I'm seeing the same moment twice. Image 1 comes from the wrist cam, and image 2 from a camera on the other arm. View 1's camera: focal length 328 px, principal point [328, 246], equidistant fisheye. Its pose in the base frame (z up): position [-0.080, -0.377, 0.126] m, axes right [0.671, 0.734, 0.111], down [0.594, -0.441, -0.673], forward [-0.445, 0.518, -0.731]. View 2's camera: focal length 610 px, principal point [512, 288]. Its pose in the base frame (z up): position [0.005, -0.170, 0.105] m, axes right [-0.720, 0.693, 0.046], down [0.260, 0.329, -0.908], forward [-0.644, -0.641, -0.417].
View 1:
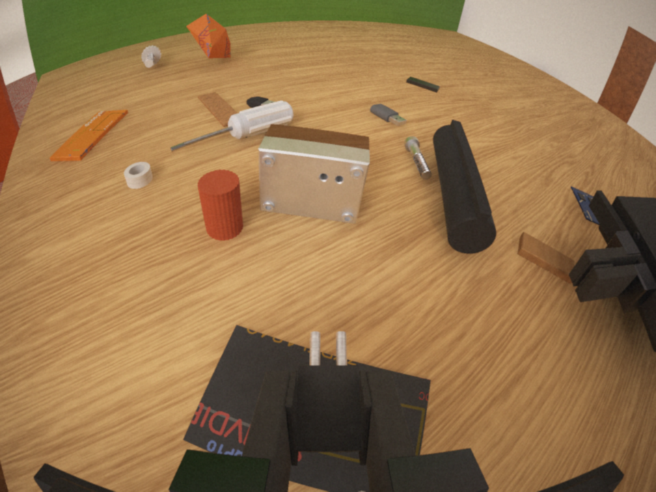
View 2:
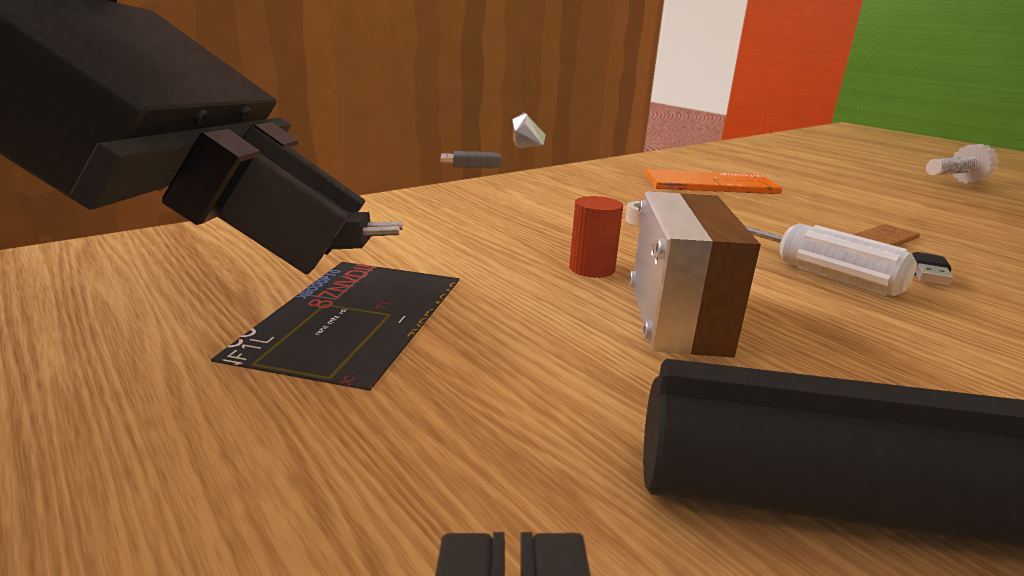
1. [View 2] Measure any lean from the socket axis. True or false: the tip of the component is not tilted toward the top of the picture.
False
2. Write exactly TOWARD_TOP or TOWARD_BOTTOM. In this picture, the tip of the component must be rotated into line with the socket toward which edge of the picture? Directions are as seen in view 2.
TOWARD_BOTTOM
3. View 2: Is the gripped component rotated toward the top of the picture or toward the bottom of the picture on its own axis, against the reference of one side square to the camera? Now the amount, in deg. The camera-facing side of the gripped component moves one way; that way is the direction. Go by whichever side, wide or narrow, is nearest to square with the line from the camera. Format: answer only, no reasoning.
12° down
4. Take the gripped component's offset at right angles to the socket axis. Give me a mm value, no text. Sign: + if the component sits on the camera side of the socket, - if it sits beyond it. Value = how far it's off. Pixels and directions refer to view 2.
7.0
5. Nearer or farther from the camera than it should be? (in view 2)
nearer
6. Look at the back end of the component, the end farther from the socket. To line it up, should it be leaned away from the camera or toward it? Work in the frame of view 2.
Away
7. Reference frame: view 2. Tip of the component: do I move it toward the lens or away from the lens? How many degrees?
Toward the lens, 4°
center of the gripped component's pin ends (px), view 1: [328, 333]
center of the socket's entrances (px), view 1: [331, 178]
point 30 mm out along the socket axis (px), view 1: [325, 217]
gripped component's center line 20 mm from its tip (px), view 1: [328, 396]
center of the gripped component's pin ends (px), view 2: [400, 227]
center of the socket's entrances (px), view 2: [654, 253]
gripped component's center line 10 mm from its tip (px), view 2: [371, 229]
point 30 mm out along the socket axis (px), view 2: [569, 248]
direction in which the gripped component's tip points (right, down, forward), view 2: [1.00, -0.04, 0.02]
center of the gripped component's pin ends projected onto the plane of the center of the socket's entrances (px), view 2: [659, 244]
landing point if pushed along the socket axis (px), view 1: [343, 171]
